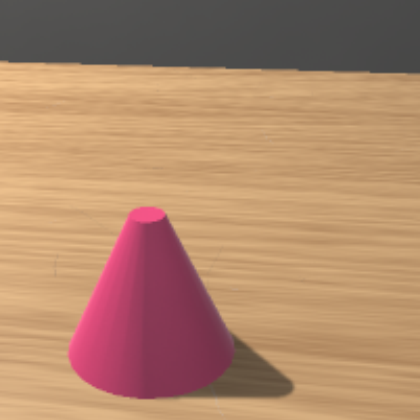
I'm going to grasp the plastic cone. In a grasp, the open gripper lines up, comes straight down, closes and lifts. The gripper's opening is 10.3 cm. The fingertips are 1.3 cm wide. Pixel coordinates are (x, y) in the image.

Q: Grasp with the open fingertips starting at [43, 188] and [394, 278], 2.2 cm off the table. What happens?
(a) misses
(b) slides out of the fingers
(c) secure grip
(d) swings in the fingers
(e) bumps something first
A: a
